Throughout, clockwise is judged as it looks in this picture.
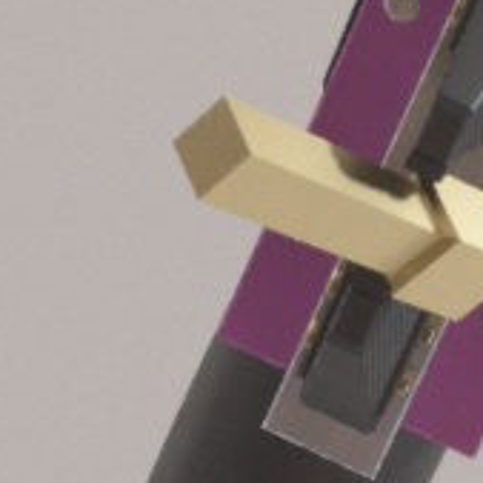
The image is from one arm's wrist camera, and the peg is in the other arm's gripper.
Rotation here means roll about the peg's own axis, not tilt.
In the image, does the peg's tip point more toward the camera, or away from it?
toward

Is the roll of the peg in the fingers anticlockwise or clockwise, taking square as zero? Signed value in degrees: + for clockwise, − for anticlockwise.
+27.2
